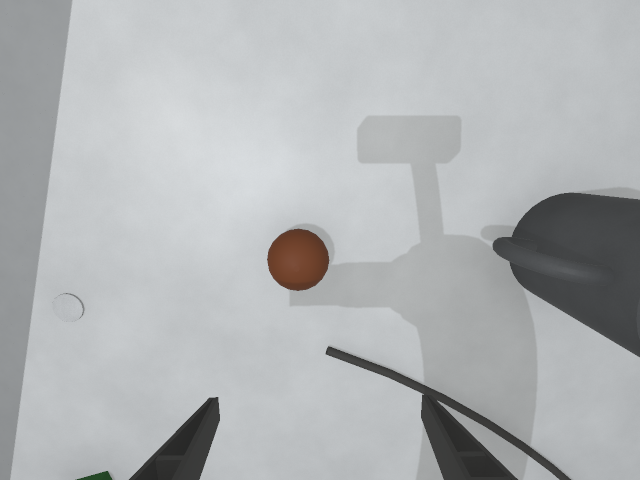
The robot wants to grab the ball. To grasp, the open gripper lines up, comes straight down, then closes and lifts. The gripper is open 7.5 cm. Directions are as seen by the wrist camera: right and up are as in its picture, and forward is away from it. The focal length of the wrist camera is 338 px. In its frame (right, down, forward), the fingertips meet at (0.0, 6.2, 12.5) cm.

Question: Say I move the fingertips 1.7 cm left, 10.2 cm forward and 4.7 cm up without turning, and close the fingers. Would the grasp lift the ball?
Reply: Yes

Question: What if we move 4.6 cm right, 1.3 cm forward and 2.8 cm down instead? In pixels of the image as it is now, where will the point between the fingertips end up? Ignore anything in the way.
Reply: (432, 460)

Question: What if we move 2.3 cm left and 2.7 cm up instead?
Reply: (257, 333)

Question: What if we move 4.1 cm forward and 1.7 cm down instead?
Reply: (320, 399)

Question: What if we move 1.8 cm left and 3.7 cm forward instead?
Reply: (282, 369)

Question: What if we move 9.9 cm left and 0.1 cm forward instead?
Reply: (55, 405)

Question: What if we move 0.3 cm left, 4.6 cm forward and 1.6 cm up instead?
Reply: (314, 330)

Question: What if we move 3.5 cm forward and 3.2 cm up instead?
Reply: (320, 302)

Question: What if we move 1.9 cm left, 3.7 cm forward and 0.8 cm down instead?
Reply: (280, 385)
